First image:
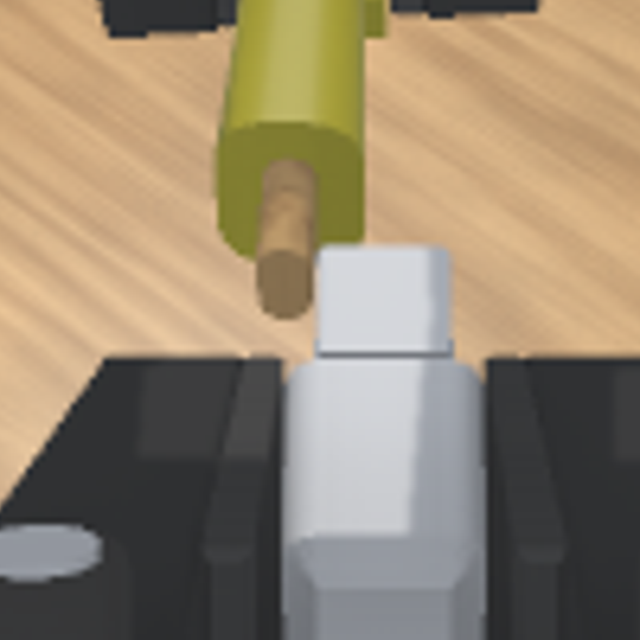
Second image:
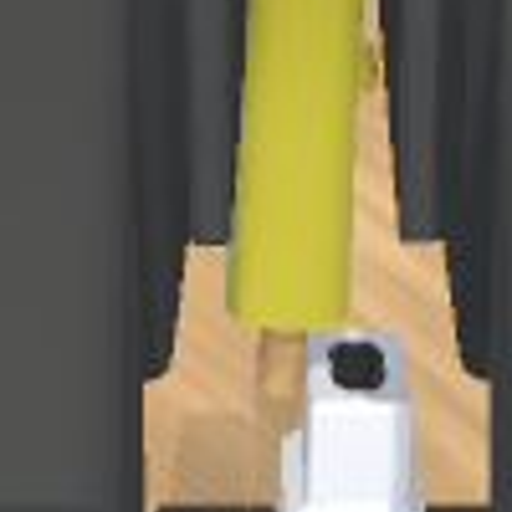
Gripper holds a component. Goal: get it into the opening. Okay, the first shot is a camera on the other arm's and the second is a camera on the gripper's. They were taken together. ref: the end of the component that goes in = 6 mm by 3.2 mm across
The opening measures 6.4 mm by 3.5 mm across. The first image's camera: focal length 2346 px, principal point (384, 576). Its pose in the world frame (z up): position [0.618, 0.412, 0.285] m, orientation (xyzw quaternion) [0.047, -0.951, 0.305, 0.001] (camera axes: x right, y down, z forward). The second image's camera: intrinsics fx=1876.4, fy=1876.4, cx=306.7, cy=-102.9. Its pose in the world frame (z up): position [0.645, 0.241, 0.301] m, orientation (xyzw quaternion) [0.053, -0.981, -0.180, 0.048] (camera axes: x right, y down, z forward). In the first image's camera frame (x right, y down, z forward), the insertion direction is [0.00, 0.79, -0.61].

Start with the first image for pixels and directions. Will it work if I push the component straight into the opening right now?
No. Shift the component 0.58 cm to the right and 0.13 cm further from the camera. Then push it straight in.
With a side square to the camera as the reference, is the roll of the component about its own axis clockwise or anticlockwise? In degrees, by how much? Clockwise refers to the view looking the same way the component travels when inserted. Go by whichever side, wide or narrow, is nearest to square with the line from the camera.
5 degrees clockwise
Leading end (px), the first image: (284, 286)
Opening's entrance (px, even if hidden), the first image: (384, 306)
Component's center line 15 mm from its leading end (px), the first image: (297, 109)
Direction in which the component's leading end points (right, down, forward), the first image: [-0.03, 0.79, -0.61]
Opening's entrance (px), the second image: (357, 365)
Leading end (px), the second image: (280, 374)
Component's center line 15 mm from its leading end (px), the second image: (292, 191)
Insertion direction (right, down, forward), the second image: [-0.03, 0.94, 0.33]
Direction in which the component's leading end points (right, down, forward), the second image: [-0.06, 0.94, 0.32]
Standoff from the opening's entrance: 0.02 cm
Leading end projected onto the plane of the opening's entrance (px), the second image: (280, 377)
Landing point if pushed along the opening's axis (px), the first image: (284, 288)
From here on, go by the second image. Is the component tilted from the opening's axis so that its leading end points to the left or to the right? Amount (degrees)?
2 degrees left
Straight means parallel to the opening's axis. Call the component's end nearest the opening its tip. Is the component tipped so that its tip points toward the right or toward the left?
Its tip points toward the left.
